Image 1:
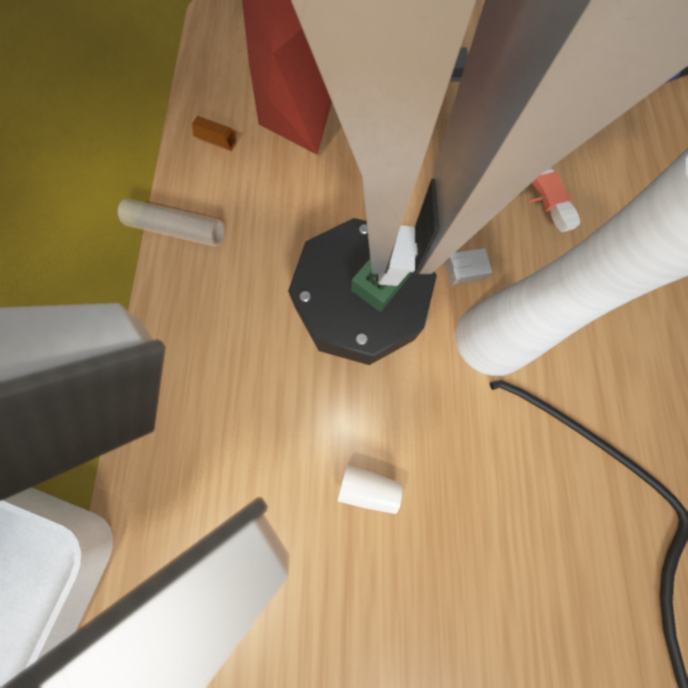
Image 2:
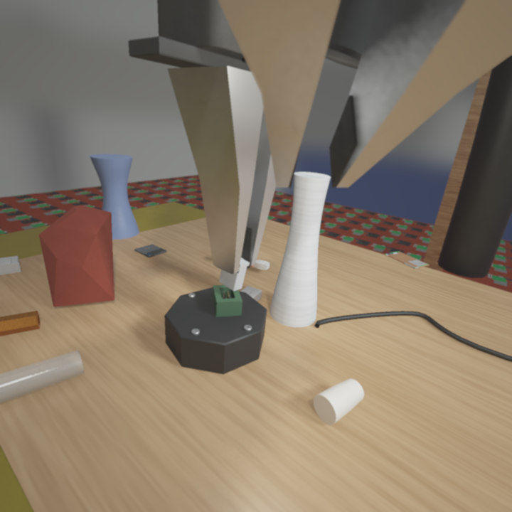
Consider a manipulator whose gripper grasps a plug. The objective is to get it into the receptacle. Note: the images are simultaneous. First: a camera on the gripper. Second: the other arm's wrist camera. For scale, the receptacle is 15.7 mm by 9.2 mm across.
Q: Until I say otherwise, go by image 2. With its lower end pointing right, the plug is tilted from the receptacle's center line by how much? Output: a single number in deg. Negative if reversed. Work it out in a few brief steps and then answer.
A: Lower end at (230, 285)
10 mm back along its center line: (233, 272)
If it were straight, that would be at (230, 272)
The difference has a component of 2.3 px right
At about 1.48 px/mm, that's 2.3 / 1.48 = 1.6 mm
Its back end leans asin(1.6 / 10) = 9° that way, so its lower end points left
Answer: -9
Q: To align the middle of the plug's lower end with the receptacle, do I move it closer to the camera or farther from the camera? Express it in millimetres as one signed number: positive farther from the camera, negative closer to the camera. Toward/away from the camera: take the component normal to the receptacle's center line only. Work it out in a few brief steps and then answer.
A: Image 2: lower end at (230, 285), receptacle at (227, 292)
Image 1: lower end at (388, 268), receptacle at (383, 271)
Let g be the gap along the axis, d the offset away from image 2's camera, and s the offset to the right in image 2
s ≈ 1.9 mm
In image 2 it looks 5.3 mm out along the axis: 0.87 g + 0.49 d = 5.3
In image 1 it looks 1.5 mm across the axis (right is positive): 0.56 d + 0.83 s = 1.5
Solving: g = 6.2 mm, d = -0.1 mm
Answer: 0.1
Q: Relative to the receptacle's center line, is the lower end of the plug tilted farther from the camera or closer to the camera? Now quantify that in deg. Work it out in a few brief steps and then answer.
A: If it were straight, the plug would be seen about 62° from end-on
It's seen about 64° from end-on
Its back end leans 64 - 62 = 2° farther from the camera, so its lower end points closer to the camera
Answer: 2° closer
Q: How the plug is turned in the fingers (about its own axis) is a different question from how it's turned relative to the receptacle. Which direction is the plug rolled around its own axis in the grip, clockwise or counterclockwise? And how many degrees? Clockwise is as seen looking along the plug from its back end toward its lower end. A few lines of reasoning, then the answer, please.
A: Across its lower end, its midline runs from (222, 280) to (237, 290)
Square in the fingers, that would run from (222, 280) to (238, 289)
So it's rolled about 2° clockwise
Answer: 2° clockwise
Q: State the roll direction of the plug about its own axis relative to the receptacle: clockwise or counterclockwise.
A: counterclockwise
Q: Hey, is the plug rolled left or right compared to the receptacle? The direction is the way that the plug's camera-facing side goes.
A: right
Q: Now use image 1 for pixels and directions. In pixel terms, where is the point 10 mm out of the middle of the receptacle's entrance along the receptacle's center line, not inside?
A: (386, 260)
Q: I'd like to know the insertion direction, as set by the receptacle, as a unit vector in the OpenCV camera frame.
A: [0.00, 0.25, 0.97]
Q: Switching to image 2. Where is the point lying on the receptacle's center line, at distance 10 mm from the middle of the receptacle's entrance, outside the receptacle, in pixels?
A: (227, 280)
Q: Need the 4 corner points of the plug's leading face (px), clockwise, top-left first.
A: (218, 281), (226, 279), (242, 288), (233, 291)
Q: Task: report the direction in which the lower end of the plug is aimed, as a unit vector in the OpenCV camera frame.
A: [-0.23, 0.91, 0.34]
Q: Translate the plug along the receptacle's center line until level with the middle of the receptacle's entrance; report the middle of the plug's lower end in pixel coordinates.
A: (229, 293)
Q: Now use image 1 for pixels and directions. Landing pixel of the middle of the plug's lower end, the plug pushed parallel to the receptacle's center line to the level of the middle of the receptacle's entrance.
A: (386, 274)
